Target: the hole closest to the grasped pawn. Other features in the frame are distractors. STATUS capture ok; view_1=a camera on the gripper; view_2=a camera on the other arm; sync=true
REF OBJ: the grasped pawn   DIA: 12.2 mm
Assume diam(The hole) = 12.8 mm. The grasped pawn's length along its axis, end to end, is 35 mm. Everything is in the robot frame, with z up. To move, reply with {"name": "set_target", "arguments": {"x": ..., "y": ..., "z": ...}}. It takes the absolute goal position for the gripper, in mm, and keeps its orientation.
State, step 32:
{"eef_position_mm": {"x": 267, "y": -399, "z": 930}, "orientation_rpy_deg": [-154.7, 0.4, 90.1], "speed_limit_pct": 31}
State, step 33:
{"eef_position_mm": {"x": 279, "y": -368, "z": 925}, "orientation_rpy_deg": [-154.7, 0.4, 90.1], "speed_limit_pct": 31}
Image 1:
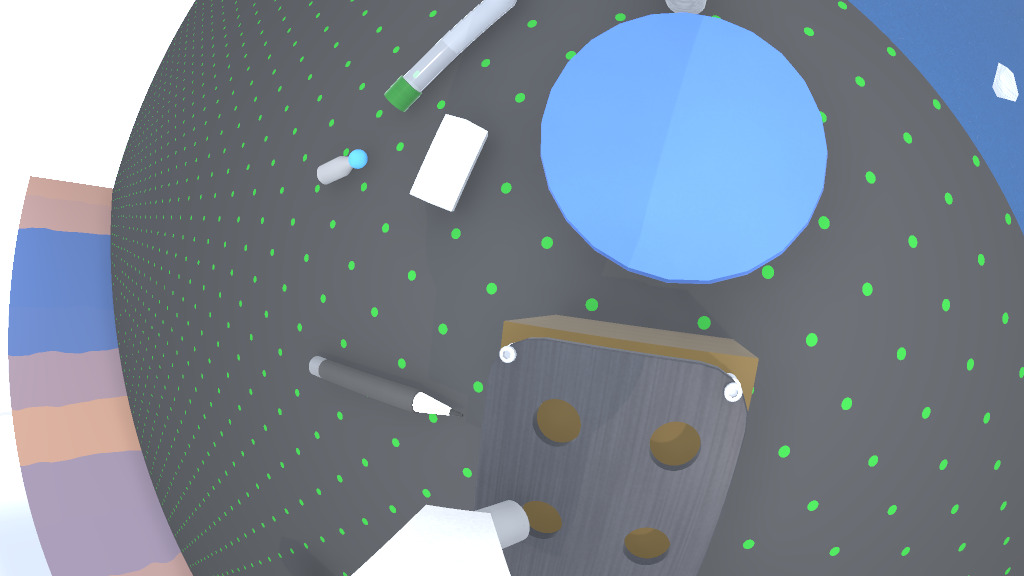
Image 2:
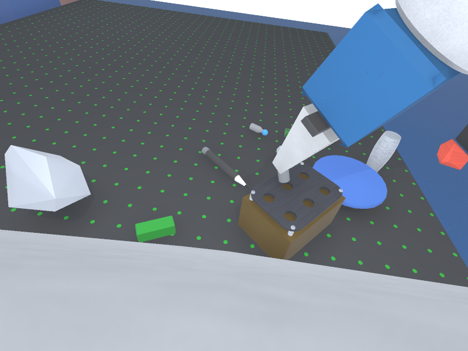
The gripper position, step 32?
{"x": 267, "y": -399, "z": 930}
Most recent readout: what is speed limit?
31%
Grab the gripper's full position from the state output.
{"x": 279, "y": -368, "z": 925}
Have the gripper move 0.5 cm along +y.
{"name": "set_target", "arguments": {"x": 279, "y": -363, "z": 925}}
